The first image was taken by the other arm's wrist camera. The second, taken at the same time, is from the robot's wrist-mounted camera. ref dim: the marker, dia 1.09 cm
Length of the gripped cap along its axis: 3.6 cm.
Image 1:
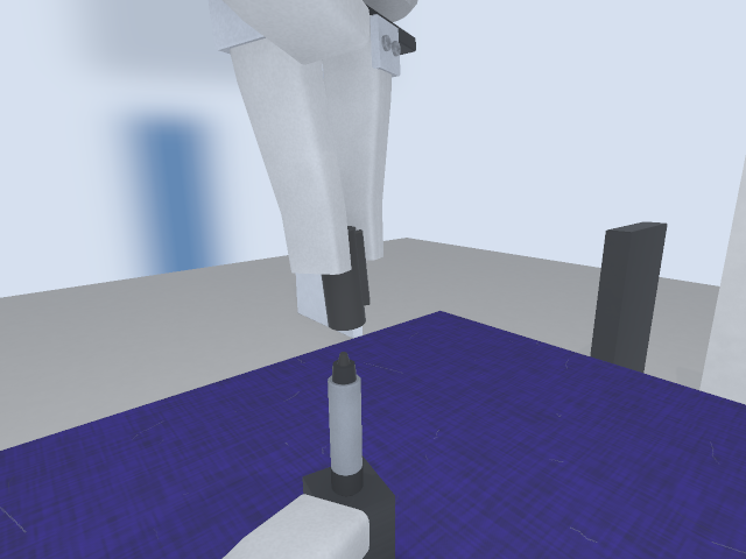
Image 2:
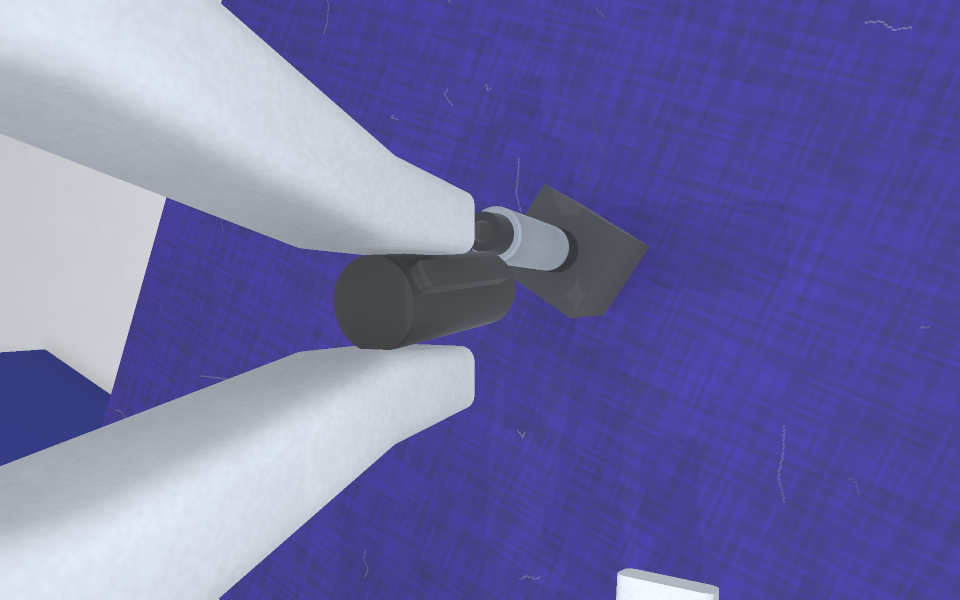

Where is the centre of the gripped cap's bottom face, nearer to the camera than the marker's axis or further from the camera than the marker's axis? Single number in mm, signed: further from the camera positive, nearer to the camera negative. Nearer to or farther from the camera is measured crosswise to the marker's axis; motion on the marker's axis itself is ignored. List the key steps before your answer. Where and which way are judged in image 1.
Image 1: leading end at (347, 323), marker at (343, 353)
Image 2: leading end at (482, 287), marker at (474, 229)
Let g be the gap along the axis, d the offset away from image 1's camera, and s the offset to the right in image 1
s ≈ 1.8 mm
In image 1 it looks 11.2 mm out along the axis: 0.91 g + 0.41 d = 11.2
In image 2 it looks 10.7 mm across the axis (down is positive): -0.68 d - 0.73 s = 10.7
Solving: g = 20.3 mm, d = -17.7 mm
So: -17.7
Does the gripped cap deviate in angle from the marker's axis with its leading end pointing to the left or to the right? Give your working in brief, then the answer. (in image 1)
Leading end at (347, 323)
10 mm back along its center line: (344, 298)
If it were straight, that would be at (346, 298)
The difference has a component of 2.4 px to the left
At about 2.68 px/mm, that's 2.4 / 2.68 = 0.9 mm
Its rear end leans asin(0.9 / 10) = 5° that way, so its leading end points to the right
So: Right
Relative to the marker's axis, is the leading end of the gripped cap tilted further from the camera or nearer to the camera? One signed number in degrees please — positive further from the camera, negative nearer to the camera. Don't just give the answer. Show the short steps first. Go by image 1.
If it were straight, the gripped cap would be seen about 70° from end-on
It's seen about 68° from end-on
Its rear end leans 70 - 68 = 2° nearer to the camera, so its leading end points further from the camera
So: 2
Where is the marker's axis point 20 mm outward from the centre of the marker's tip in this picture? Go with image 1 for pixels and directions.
(342, 309)
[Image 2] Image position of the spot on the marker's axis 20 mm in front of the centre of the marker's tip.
(434, 219)
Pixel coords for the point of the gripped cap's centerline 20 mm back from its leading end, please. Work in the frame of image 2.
(429, 295)
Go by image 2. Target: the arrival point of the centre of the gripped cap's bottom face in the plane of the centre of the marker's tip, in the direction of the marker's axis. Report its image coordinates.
(517, 289)
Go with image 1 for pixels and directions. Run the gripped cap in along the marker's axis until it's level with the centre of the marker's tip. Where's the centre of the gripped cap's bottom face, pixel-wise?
(348, 371)
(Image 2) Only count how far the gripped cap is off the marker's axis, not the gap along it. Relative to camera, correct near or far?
Far
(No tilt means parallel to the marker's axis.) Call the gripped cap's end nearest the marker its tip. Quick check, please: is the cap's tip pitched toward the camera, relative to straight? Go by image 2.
Yes
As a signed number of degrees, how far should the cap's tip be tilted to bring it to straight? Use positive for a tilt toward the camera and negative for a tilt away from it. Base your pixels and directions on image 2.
-2°
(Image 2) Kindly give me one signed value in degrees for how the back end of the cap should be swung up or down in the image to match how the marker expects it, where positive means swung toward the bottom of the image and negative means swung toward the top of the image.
-5°
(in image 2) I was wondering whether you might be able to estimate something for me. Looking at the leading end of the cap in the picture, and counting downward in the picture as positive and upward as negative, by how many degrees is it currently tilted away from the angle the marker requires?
-5°
